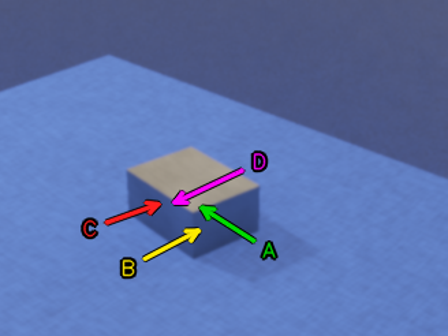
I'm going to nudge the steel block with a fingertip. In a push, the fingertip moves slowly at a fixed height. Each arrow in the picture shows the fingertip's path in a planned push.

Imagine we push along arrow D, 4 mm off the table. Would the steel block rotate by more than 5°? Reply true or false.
true
